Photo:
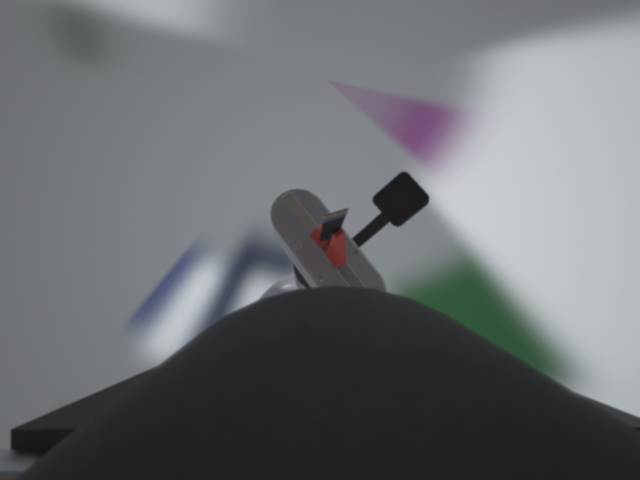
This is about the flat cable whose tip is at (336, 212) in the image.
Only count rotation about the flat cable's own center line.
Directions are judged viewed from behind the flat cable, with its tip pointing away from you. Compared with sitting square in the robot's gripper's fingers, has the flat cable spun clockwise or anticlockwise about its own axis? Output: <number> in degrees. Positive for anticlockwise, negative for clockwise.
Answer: 18
